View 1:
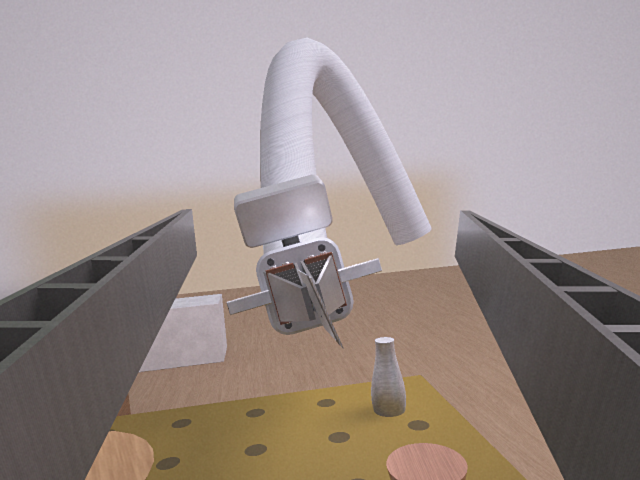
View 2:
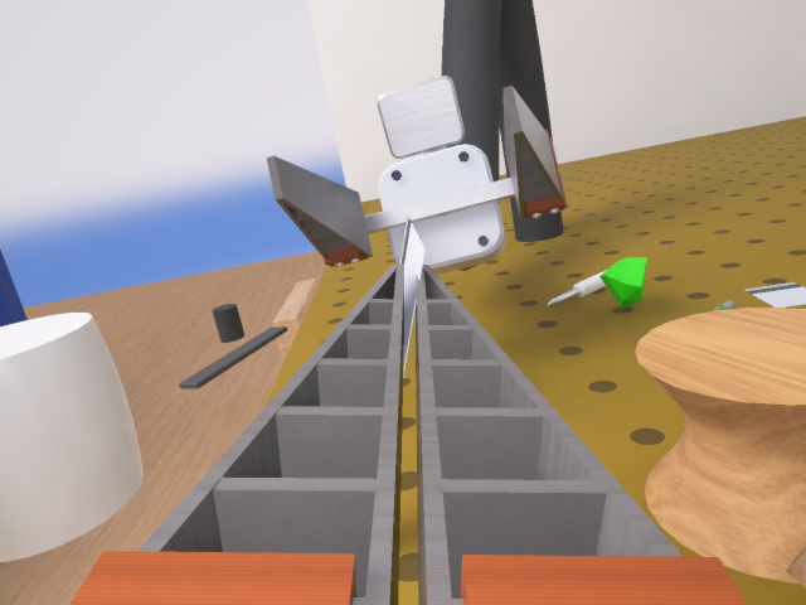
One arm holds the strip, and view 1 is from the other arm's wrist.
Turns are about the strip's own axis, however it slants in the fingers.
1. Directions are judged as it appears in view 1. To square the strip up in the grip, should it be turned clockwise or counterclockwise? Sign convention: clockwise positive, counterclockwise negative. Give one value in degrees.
9
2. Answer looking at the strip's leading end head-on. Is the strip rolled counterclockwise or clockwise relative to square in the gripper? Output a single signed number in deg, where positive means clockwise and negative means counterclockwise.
-9
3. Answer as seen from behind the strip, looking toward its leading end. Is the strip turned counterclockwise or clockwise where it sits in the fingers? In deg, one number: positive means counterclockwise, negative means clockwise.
-9
